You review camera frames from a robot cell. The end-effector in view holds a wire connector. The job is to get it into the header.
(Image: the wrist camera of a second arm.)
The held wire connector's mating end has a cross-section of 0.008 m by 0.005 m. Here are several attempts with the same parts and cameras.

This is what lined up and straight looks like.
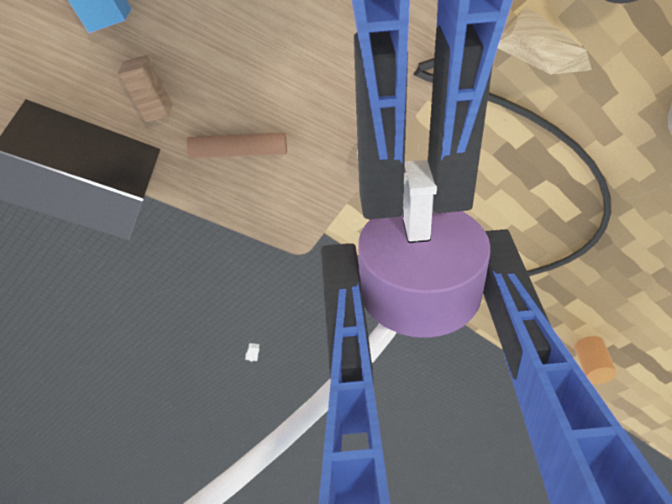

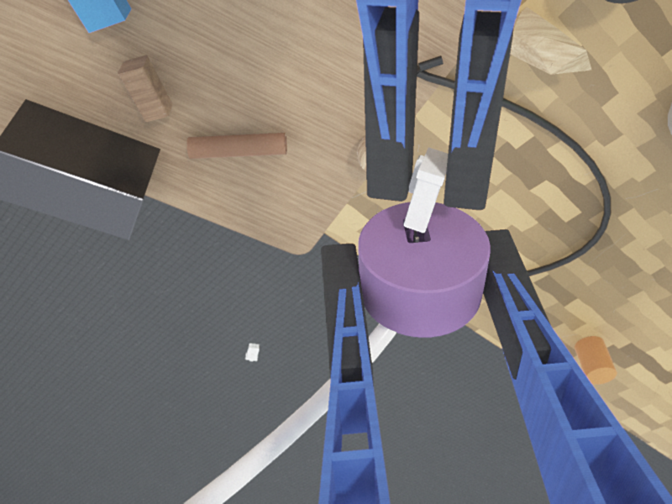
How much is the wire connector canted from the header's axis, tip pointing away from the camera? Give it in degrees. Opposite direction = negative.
-2.7

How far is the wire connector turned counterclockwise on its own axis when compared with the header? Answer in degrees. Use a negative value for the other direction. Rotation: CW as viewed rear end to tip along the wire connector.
-23.0

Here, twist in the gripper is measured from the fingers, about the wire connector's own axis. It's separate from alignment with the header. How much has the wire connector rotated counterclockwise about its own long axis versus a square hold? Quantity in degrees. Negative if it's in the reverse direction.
-4.7

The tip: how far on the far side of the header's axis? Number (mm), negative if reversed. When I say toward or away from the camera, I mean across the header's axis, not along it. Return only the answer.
-0.2
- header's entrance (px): [416, 229]
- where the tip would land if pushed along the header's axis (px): [417, 230]
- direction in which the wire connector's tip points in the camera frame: [-0.15, 0.71, 0.69]

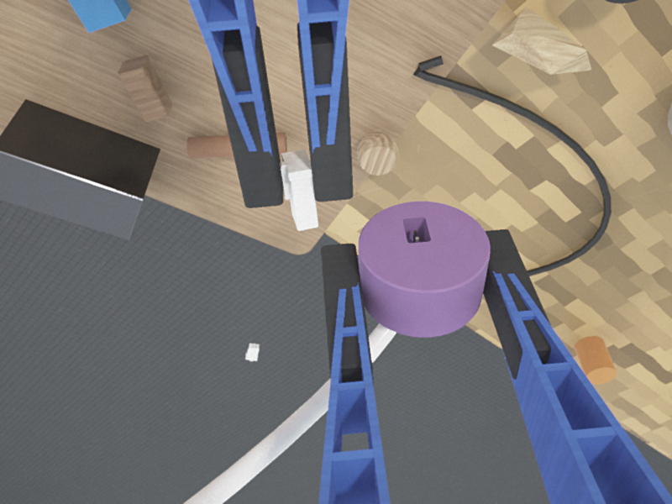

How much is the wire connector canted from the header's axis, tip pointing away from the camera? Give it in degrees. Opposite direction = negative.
-7.0

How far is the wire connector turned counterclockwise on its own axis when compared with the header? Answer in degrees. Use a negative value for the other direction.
+10.1

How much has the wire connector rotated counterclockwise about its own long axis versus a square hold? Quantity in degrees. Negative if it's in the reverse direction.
+10.1

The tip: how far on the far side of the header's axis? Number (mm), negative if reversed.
+4.2
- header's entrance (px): [416, 229]
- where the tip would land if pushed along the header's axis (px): [305, 222]
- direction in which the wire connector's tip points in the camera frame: [0.08, 0.78, 0.62]

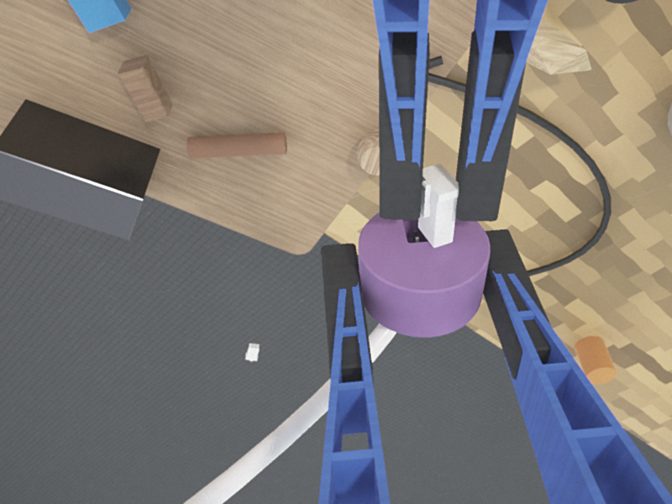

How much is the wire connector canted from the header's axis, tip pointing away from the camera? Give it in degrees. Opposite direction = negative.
0.0

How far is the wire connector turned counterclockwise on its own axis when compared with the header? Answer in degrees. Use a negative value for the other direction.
+17.7

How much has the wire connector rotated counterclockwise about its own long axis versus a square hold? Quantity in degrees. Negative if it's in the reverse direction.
+27.2

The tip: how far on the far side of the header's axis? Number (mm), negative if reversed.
-1.4
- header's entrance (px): [416, 229]
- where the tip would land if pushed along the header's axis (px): [435, 235]
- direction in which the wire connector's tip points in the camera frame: [0.06, 0.70, 0.71]

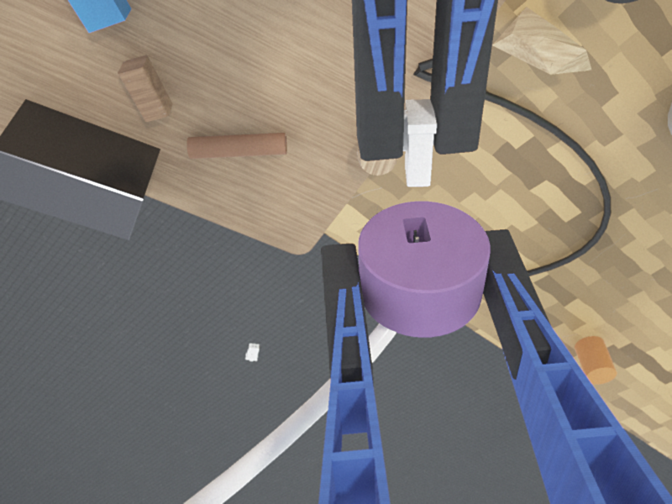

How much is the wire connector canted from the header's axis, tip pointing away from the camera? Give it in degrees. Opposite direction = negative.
0.0

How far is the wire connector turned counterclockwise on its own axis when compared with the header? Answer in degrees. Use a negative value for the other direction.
-5.5

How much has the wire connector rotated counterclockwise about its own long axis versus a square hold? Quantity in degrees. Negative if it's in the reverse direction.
-5.5

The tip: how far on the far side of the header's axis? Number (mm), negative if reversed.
+3.0
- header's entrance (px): [416, 229]
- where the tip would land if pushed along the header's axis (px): [414, 221]
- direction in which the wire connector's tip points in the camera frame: [0.06, 0.70, 0.71]

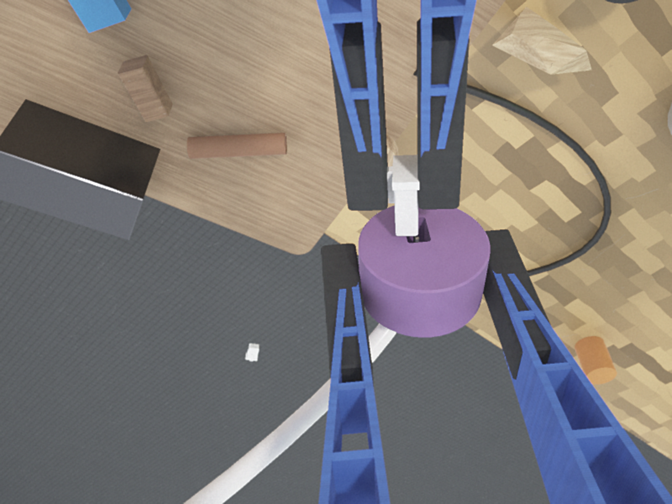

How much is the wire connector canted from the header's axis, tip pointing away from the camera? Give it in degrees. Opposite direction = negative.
+0.5

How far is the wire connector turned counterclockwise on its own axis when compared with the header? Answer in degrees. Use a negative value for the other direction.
-9.0

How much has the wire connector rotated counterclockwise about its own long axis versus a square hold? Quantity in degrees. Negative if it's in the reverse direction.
0.0
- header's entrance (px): [416, 229]
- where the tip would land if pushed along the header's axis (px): [406, 230]
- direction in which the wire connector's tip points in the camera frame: [0.10, 0.70, 0.71]

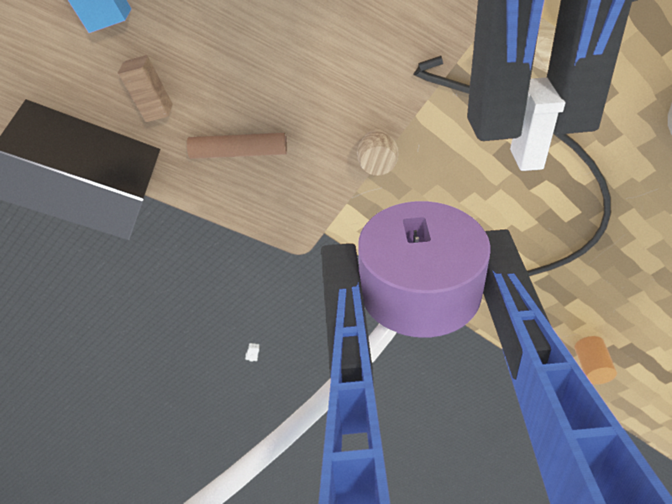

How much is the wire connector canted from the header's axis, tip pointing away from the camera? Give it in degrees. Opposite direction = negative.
-0.3

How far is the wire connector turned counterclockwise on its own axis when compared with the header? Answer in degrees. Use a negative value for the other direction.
+0.1

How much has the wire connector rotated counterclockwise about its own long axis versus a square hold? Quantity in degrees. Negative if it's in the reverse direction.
0.0

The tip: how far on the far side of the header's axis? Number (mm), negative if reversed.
+6.6
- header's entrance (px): [416, 229]
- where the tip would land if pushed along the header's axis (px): [513, 222]
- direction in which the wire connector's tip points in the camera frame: [0.04, 0.71, 0.71]

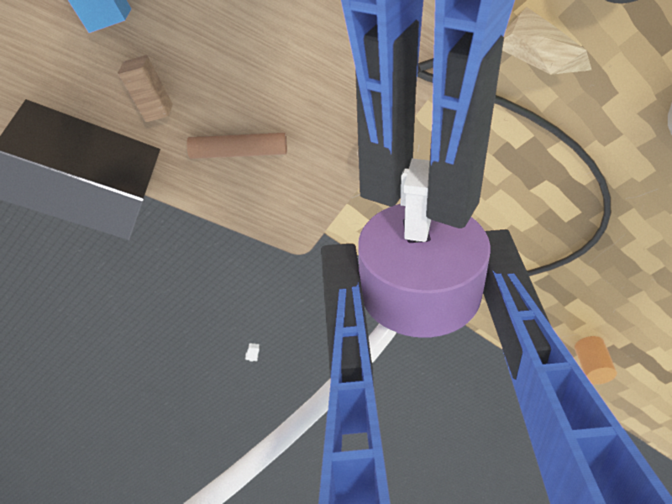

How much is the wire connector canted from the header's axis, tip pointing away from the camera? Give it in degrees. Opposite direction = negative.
0.0

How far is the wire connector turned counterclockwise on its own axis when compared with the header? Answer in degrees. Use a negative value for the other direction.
-19.0

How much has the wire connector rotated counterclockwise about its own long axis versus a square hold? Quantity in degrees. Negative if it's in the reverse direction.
+14.6

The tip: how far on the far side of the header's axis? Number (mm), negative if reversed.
-1.4
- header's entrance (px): [416, 229]
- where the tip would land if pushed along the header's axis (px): [417, 234]
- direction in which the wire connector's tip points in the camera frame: [0.06, 0.70, 0.71]
